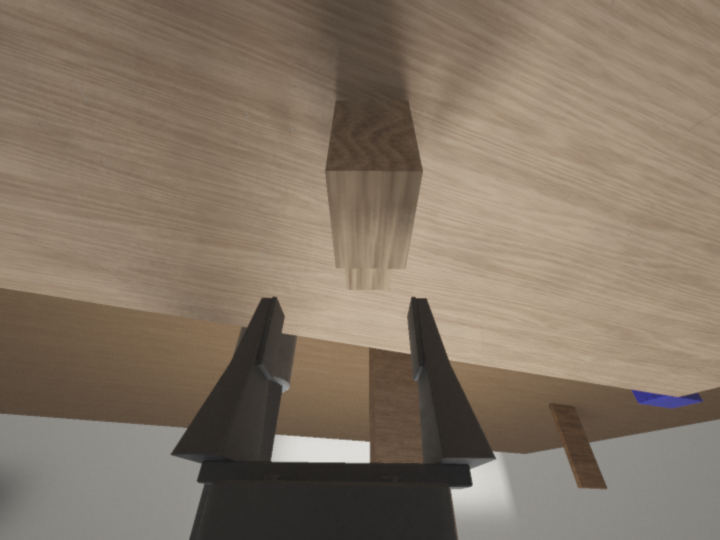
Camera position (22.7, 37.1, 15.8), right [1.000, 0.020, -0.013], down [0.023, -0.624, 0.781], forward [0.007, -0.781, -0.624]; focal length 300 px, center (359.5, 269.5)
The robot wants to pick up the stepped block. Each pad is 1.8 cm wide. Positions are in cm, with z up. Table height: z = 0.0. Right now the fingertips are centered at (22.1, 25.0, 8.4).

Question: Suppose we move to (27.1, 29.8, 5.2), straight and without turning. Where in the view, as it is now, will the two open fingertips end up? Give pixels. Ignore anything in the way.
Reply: (394, 180) and (540, 179)

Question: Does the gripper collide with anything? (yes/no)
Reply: yes

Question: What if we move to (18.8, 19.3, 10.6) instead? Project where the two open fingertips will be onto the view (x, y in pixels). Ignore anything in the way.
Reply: (234, 389) and (338, 390)

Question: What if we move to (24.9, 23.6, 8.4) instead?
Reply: (341, 322) and (460, 322)

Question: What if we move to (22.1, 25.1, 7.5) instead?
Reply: (284, 289) and (407, 289)

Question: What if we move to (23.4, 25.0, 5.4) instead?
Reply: (314, 259) and (427, 259)
